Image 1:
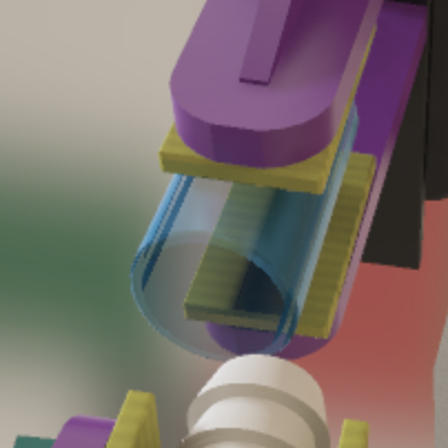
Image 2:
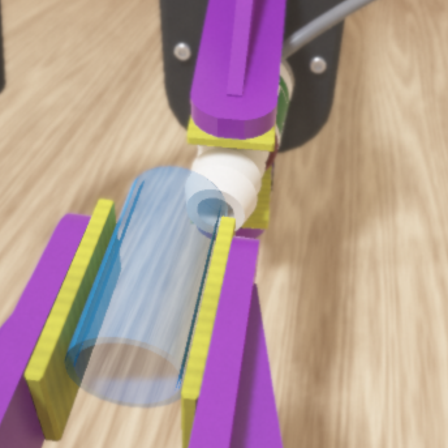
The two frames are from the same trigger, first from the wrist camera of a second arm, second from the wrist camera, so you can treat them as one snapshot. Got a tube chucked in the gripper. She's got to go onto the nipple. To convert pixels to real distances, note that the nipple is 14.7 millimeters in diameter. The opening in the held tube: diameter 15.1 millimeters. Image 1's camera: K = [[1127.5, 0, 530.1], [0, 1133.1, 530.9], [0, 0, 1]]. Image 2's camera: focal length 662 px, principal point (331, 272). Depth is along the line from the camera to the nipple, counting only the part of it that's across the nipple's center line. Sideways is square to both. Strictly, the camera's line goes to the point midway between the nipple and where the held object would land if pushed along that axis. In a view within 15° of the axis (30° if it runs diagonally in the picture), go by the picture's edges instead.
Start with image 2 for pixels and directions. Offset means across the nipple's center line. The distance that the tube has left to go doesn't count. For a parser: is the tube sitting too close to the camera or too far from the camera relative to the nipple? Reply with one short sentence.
It is too close to the camera.
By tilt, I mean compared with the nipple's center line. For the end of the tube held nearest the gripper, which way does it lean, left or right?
right
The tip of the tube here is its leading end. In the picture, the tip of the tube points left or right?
left
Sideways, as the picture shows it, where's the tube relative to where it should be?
Too far left
